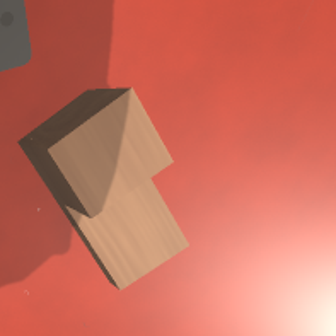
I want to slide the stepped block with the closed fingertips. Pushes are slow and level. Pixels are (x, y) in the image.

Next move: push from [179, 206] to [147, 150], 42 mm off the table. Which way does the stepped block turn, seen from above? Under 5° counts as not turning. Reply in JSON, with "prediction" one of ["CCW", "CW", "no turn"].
{"prediction": "CCW"}
